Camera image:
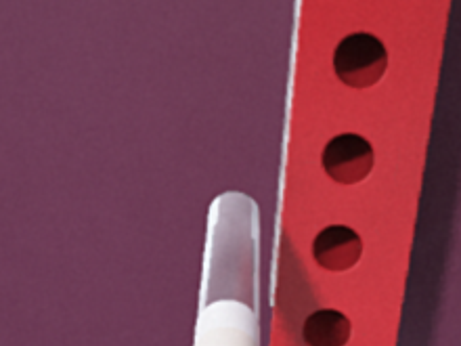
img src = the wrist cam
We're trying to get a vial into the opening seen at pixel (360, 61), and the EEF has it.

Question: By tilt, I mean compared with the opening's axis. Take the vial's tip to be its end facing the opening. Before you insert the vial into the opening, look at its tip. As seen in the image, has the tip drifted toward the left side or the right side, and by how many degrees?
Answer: The left side, 2.5 degrees
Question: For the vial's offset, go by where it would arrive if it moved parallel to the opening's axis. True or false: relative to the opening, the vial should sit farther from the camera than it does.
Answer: False
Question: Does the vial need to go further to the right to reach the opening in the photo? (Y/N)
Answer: Y
